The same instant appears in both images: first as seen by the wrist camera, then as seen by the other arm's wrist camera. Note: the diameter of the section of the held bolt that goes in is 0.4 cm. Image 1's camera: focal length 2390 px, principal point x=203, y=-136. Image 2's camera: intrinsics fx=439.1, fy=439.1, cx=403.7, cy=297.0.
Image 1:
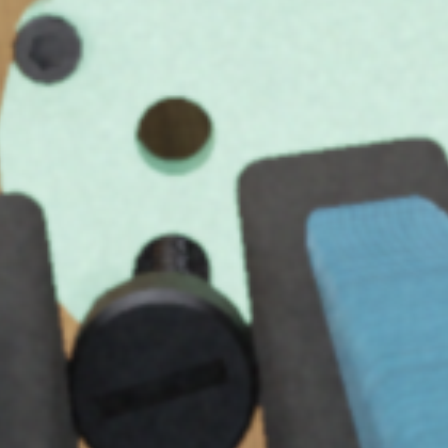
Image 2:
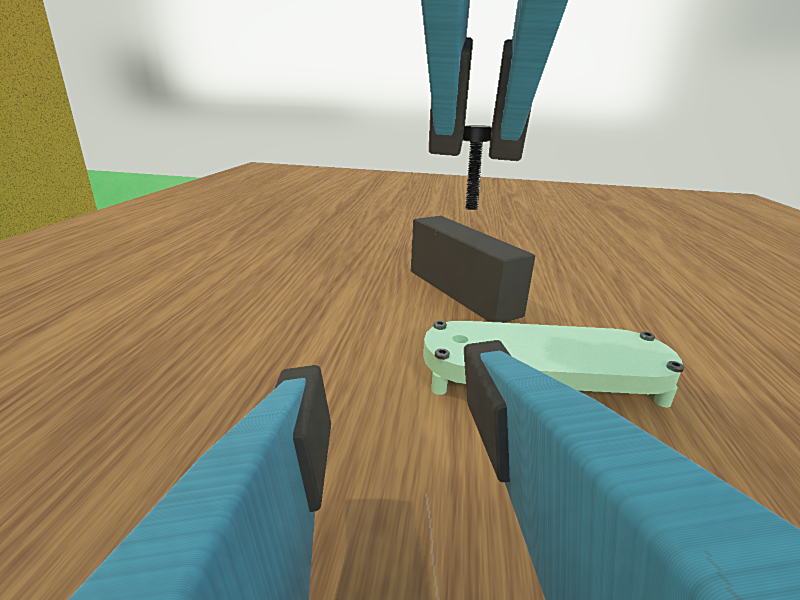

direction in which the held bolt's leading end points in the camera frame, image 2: [-0.01, 0.91, 0.42]
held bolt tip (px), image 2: x=471, y=208

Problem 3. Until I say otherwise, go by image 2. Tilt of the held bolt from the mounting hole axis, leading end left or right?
right

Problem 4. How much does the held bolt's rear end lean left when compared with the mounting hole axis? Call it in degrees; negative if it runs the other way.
2
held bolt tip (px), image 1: x=172, y=271
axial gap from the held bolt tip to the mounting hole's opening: 44.4 mm
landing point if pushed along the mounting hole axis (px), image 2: x=457, y=339
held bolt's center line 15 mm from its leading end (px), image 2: x=475, y=155
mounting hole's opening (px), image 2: x=460, y=339
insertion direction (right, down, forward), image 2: [-0.04, 0.90, 0.43]
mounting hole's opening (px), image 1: x=175, y=136

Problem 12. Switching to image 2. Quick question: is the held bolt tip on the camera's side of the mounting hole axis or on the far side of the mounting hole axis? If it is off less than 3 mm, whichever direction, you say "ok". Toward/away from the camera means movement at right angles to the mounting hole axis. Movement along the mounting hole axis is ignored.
ok

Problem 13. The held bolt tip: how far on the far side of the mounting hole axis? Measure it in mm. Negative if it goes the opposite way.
-0.2
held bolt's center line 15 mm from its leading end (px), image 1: x=166, y=342
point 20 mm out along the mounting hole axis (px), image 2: x=466, y=284
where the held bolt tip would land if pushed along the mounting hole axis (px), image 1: x=162, y=141
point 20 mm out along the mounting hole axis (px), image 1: x=181, y=183
